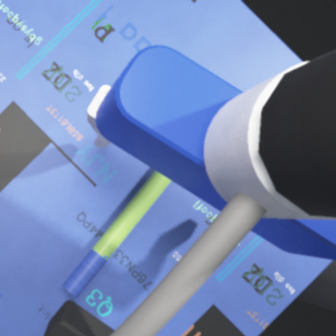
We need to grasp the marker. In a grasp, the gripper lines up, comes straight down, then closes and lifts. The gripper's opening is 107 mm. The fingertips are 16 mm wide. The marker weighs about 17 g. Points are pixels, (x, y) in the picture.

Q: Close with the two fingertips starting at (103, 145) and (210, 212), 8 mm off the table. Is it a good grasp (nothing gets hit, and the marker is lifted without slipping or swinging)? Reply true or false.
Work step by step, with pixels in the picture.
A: Way in: clear.
The fingers overlap it by 8 mm from their tips.
Width at the pads: 16 mm
Once gripped, the pads press on it about 5° from head-on.
Weight: about 17 g
Center of mass: (121, 227), 52 mm horizontally from the middle of where it's gripped
The pads can hold that.
Answer: true
